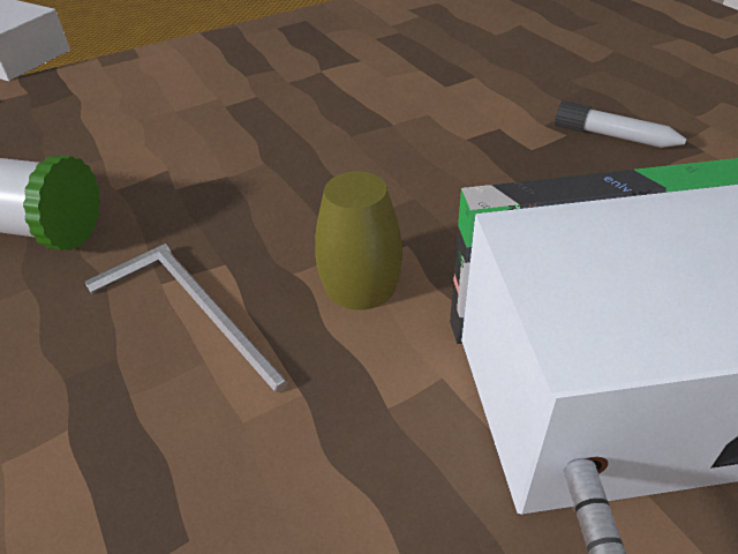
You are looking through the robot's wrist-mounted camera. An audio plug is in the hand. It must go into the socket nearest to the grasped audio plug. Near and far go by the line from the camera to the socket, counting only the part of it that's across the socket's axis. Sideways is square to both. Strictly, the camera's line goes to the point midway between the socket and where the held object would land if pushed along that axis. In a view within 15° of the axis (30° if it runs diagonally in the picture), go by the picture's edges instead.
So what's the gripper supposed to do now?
Tilt the audio plug's rear end 4° to the right, pivoting on its leading end. Move the audio plug 1 mm to the right and 4 mm further from the camera. Then slide it straight in.
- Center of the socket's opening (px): (586, 468)
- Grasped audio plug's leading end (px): (577, 463)
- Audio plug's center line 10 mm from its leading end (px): (593, 510)
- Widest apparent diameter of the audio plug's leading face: 22 px
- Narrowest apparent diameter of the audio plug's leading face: 11 px
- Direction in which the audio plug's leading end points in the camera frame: [-0.06, -0.69, 0.72]
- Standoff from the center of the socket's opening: 0 mm
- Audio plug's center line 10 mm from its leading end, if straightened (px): (597, 510)
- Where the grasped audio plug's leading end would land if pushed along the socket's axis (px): (577, 462)
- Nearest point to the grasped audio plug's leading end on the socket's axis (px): (586, 470)
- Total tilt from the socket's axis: 5°
